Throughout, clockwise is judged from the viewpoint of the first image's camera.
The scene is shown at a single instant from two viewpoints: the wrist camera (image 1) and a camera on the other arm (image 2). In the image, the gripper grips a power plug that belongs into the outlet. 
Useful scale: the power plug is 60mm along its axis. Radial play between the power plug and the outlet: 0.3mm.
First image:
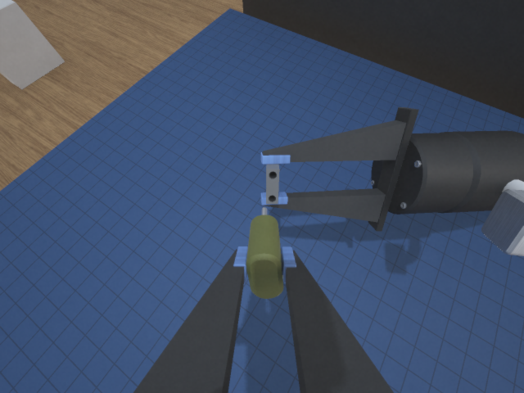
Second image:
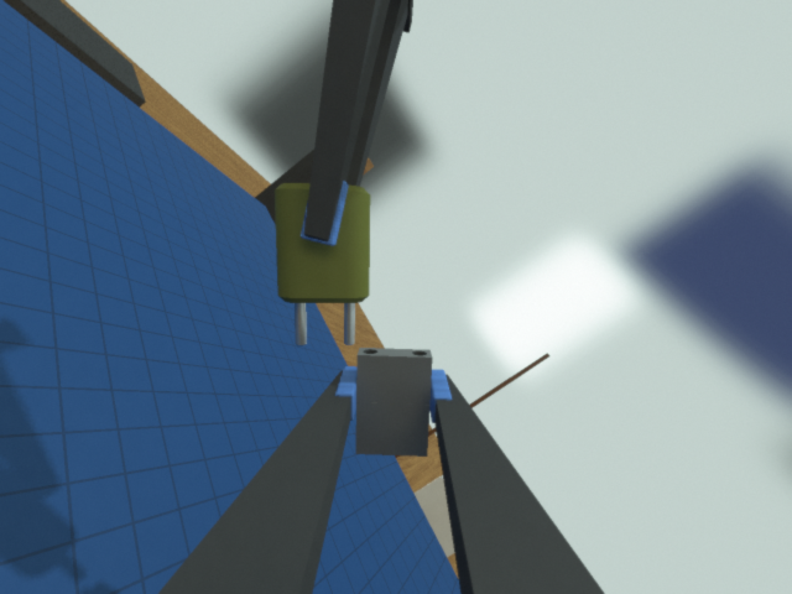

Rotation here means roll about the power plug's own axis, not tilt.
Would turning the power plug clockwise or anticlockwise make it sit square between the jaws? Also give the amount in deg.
clockwise, 6.9 degrees
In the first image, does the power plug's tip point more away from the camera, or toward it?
away
